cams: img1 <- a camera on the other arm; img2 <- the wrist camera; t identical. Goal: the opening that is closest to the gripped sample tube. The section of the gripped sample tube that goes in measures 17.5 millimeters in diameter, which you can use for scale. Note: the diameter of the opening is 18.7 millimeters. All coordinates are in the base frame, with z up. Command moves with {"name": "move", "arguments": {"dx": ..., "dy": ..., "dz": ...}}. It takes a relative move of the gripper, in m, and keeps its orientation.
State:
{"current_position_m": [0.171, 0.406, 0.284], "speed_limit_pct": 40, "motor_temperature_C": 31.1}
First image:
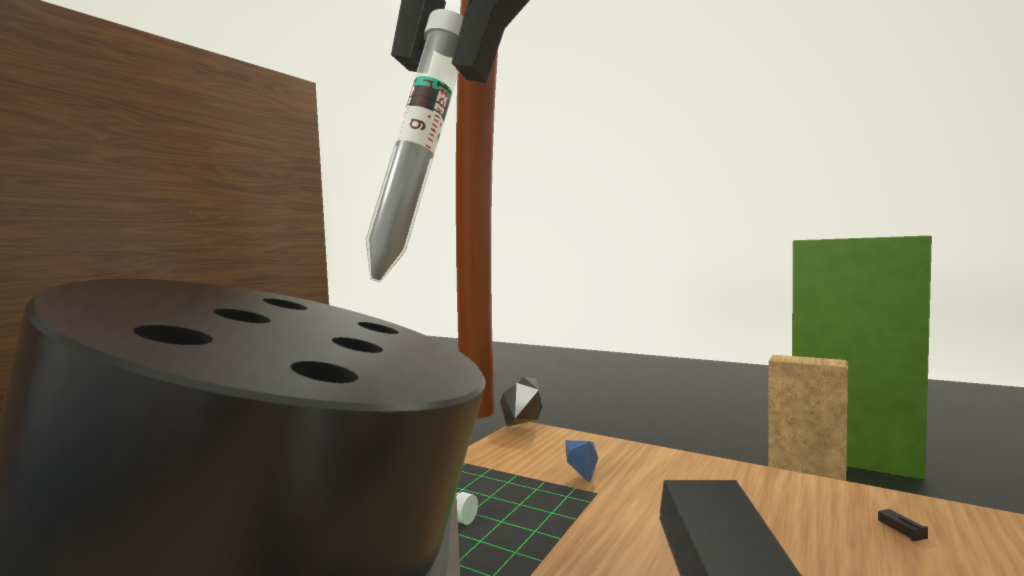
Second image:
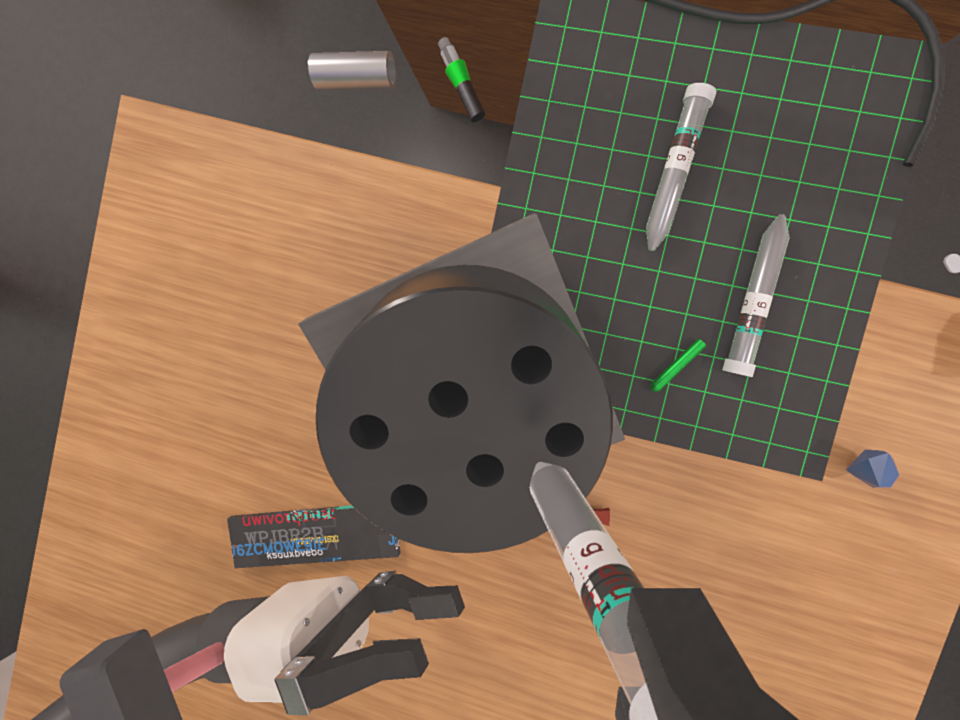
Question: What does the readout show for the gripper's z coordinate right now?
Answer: 0.284 m
